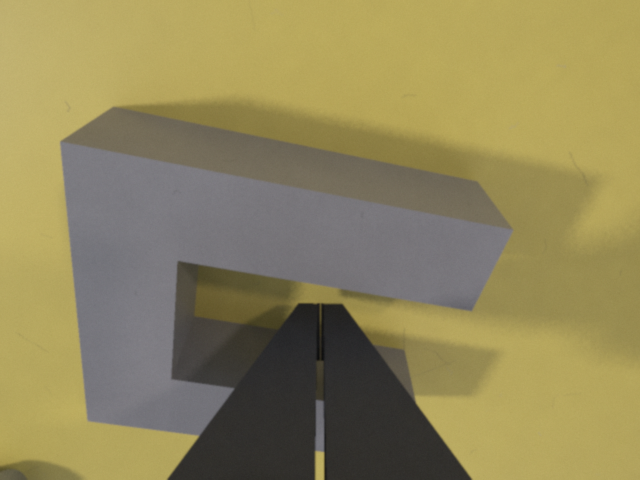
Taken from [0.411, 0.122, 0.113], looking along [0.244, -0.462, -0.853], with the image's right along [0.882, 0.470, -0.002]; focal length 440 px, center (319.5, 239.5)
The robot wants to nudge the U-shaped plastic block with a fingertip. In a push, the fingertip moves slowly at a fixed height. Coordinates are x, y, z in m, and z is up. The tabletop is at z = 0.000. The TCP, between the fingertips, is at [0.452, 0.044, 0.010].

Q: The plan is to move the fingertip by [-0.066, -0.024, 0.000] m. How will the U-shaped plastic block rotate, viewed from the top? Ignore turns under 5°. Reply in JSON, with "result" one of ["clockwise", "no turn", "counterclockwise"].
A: {"result": "no turn"}
